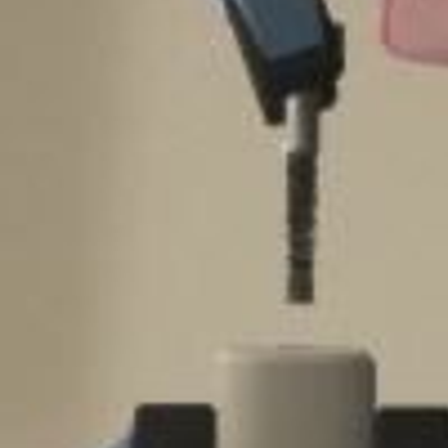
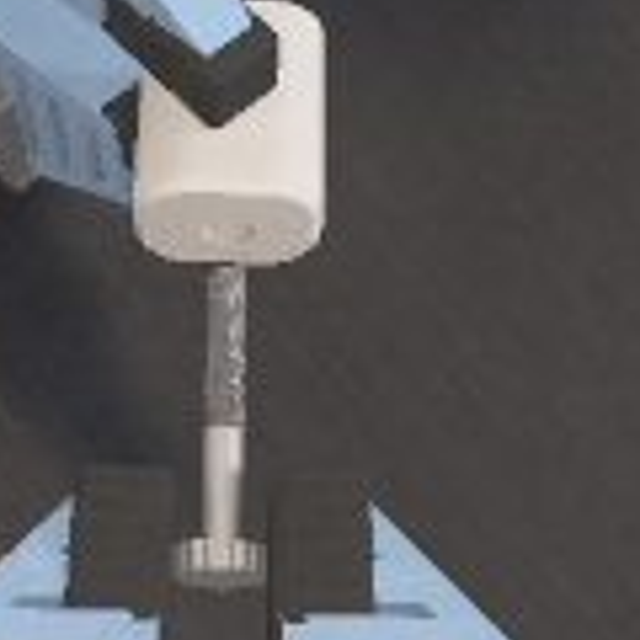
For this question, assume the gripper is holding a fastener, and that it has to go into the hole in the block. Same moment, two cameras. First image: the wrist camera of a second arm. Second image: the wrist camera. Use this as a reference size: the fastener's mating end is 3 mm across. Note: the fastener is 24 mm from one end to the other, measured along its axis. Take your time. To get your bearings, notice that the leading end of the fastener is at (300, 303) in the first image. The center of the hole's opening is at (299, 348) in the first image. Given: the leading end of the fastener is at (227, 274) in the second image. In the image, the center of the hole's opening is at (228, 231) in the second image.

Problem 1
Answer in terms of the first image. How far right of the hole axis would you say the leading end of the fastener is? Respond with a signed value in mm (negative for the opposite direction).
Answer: 0
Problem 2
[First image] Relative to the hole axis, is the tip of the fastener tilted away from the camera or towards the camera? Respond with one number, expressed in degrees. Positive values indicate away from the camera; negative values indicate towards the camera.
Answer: 0.0
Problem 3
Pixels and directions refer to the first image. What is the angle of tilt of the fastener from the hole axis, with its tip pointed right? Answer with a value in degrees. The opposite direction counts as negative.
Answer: 0.0
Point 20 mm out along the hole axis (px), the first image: (302, 117)
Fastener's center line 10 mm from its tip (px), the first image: (301, 187)
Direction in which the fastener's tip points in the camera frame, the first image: [-0.01, 0.99, 0.11]
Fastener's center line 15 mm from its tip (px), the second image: (222, 457)
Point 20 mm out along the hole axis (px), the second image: (222, 471)
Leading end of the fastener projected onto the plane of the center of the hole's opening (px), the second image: (228, 231)
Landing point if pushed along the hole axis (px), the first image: (299, 348)
